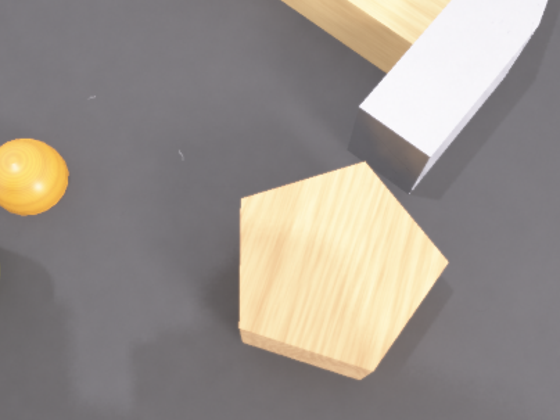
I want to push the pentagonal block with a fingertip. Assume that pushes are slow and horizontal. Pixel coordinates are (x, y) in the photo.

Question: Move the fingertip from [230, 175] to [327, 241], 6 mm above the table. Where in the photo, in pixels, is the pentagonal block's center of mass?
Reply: [328, 273]

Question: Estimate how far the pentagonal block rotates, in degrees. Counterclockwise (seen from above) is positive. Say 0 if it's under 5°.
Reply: -12
